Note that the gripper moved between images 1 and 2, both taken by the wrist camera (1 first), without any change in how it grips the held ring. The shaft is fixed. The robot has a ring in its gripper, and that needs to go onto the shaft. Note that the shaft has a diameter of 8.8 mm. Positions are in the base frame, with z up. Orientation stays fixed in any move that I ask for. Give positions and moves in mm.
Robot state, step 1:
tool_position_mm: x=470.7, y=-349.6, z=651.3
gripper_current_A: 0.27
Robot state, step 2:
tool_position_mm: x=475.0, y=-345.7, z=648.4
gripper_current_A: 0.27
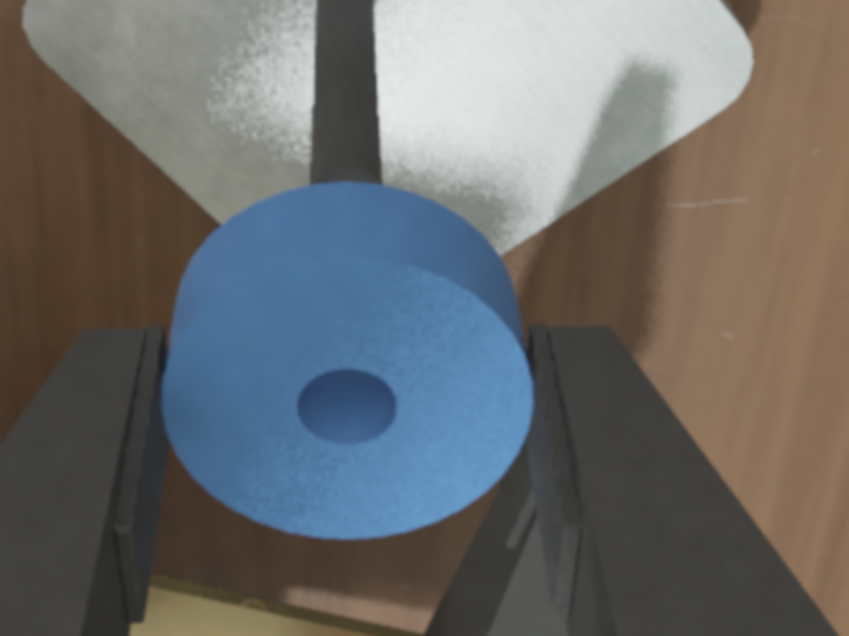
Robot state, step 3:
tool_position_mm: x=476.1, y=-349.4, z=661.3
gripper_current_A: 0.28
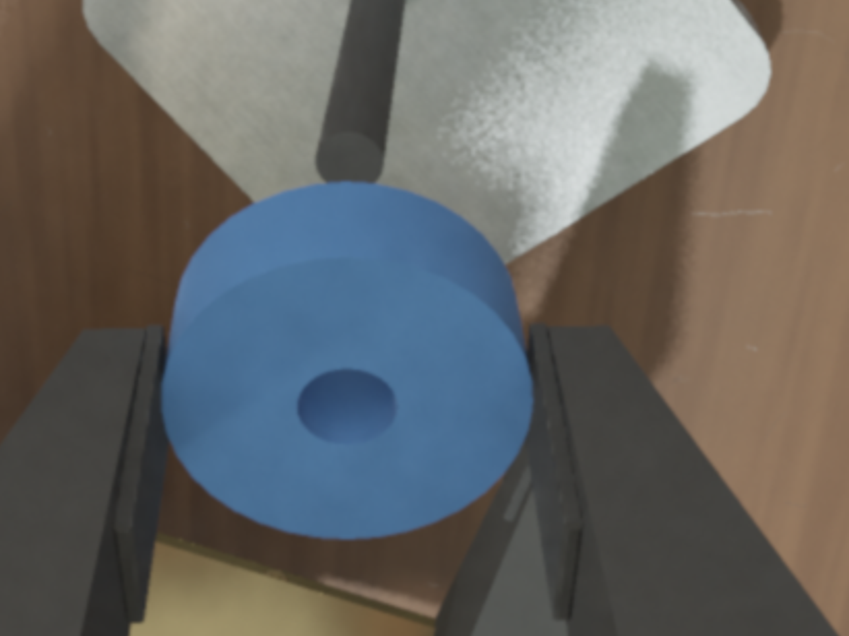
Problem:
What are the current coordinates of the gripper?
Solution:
x=476.1, y=-349.4, z=661.3
